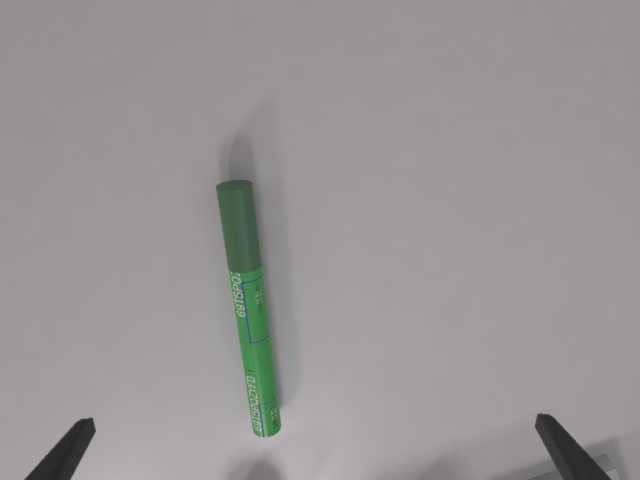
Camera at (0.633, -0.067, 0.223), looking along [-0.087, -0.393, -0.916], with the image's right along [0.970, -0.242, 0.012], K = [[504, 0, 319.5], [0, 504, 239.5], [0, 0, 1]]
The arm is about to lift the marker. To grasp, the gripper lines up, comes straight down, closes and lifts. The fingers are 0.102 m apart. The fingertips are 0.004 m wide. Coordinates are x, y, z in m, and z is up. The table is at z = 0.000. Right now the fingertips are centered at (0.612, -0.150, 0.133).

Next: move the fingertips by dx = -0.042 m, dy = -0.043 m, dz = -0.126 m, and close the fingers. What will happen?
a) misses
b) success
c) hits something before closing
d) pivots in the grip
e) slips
b
